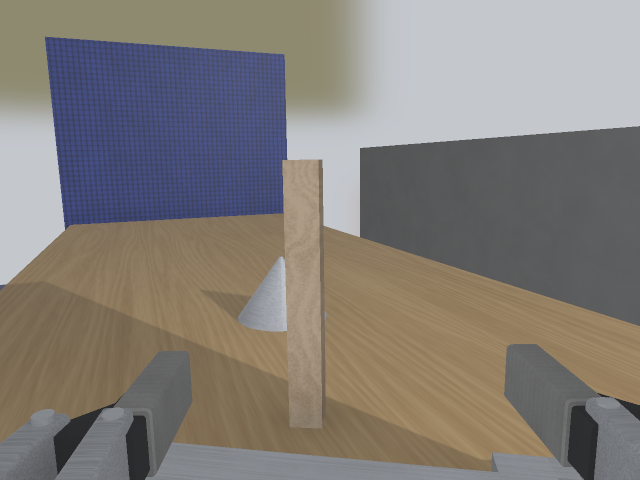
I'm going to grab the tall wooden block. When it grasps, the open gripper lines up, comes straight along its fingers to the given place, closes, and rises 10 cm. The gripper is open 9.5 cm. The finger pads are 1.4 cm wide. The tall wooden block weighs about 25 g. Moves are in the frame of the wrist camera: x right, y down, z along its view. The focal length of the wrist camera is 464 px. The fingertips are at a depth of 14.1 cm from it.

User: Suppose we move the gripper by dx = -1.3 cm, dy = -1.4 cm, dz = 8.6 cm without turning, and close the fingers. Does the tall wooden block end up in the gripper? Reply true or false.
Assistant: true

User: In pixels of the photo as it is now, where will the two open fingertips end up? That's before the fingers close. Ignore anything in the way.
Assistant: (212, 296) and (407, 292)

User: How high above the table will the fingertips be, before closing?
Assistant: 6.5 cm

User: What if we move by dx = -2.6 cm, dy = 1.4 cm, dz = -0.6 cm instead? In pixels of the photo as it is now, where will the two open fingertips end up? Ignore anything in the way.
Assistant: (94, 432) and (423, 425)

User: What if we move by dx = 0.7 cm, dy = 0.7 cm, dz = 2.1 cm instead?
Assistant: (227, 379) and (499, 374)

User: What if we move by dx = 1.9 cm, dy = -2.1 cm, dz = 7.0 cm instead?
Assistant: (277, 284) and (485, 280)
